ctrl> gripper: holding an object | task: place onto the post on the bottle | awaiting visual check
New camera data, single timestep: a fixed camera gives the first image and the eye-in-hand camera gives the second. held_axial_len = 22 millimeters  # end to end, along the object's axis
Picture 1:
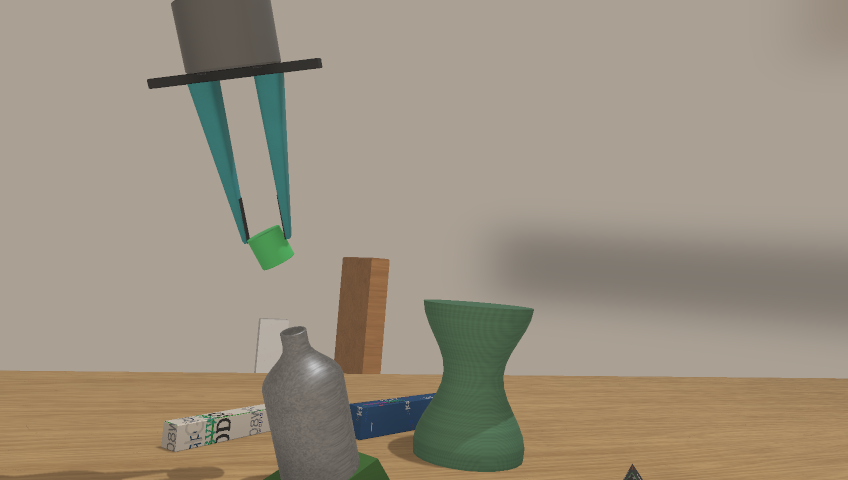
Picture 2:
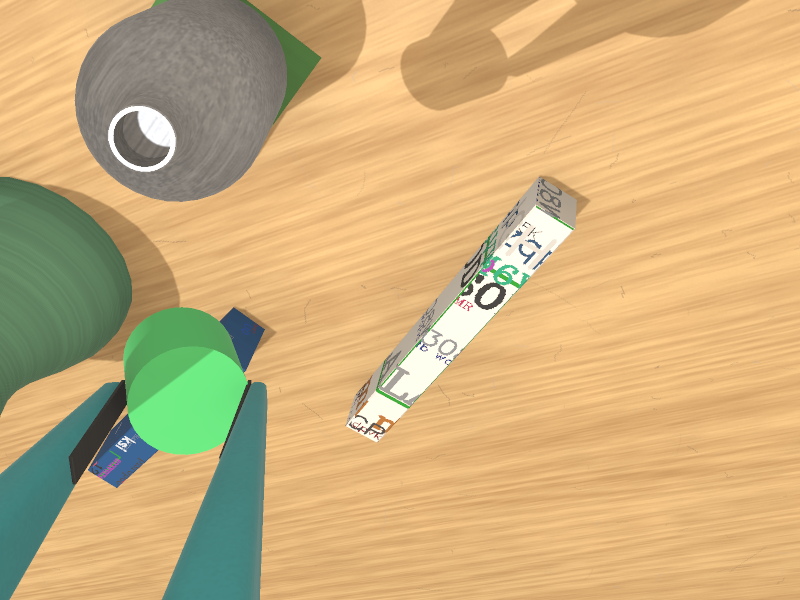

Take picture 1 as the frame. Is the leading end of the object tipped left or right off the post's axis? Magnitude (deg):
17° right
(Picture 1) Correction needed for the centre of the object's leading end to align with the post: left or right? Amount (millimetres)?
0.2 mm right
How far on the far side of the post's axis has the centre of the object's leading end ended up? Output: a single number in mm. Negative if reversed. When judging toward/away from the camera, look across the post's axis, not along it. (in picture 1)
40.8
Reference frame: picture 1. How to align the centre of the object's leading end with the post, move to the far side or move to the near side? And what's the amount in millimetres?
40.8 mm to the near side
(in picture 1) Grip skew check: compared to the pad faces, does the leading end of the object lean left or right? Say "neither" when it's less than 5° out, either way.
Right
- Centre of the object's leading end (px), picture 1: (278, 261)
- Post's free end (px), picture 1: (293, 330)
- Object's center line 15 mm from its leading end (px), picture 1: (268, 242)
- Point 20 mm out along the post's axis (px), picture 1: (286, 300)
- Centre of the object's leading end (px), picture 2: (179, 357)
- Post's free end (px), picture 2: (142, 139)
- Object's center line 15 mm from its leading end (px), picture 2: (186, 386)
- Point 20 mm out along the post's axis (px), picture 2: (119, 161)
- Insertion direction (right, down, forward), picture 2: [-0.03, -0.40, 0.92]
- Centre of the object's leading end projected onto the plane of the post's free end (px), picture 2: (207, 292)
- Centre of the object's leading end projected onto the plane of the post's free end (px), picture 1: (289, 312)
